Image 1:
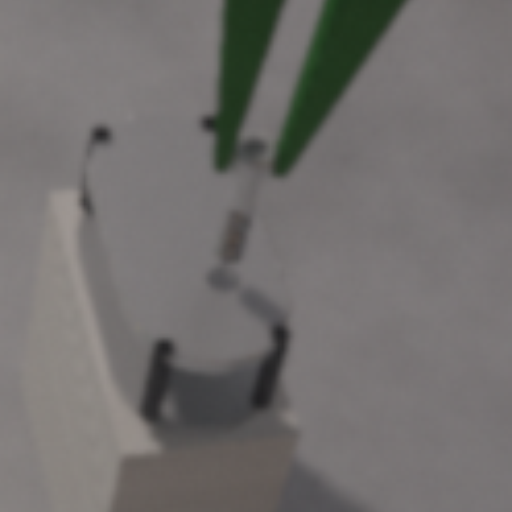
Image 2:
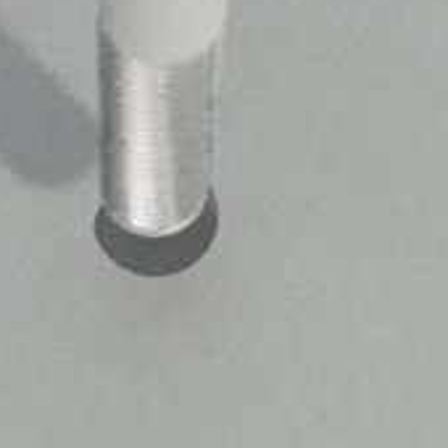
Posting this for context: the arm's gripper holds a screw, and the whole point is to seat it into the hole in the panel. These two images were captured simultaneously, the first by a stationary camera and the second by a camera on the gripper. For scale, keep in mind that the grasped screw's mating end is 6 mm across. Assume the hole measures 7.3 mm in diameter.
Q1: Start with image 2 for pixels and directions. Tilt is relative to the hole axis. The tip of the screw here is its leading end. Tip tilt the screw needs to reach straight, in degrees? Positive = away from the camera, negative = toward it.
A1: +6°
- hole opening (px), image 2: (155, 215)
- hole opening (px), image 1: (223, 279)
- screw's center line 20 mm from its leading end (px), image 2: (161, 18)
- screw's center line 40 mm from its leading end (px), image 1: (255, 149)
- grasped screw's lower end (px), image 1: (229, 254)

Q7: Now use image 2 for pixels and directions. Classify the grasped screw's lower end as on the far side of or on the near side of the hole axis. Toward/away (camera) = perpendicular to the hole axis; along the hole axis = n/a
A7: near side

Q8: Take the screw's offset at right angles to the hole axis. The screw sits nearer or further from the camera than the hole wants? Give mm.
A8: Nearer, 0.7 mm.
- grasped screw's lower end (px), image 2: (153, 187)

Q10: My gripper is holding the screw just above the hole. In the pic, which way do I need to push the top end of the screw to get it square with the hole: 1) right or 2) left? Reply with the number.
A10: 2
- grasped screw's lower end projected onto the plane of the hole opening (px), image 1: (223, 276)
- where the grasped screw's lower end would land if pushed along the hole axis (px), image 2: (154, 227)
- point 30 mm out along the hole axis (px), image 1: (245, 192)
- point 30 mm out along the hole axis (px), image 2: (151, 29)

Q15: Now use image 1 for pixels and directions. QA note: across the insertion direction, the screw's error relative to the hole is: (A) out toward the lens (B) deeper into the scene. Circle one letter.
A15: B

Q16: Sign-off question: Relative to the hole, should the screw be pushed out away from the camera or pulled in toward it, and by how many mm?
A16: In toward the camera, 0.7 mm
